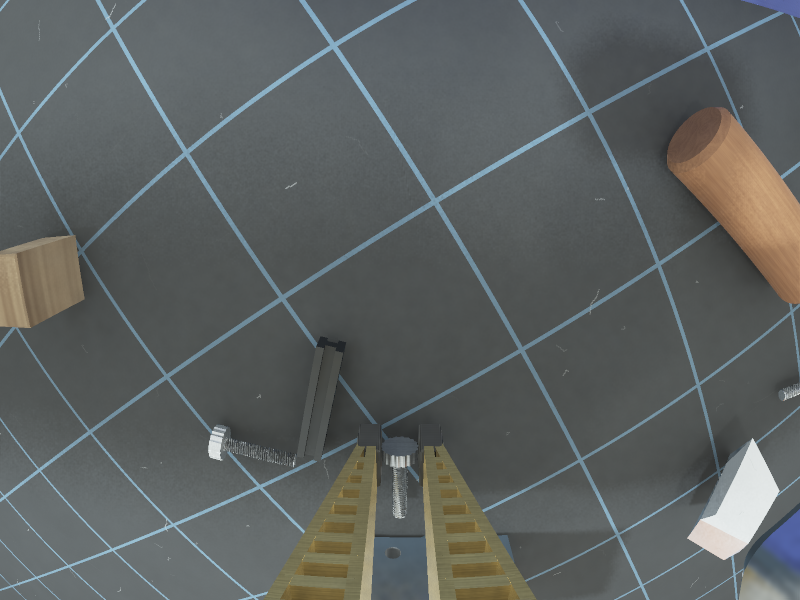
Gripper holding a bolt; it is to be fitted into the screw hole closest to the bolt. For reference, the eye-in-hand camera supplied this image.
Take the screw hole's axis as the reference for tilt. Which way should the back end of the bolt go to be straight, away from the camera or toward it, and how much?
Toward the camera, 2 degrees.
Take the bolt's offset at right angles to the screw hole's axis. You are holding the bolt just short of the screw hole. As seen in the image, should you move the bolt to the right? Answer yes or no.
No
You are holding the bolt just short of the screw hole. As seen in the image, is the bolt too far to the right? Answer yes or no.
Yes
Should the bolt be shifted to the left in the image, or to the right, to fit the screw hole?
It should be shifted to the left.
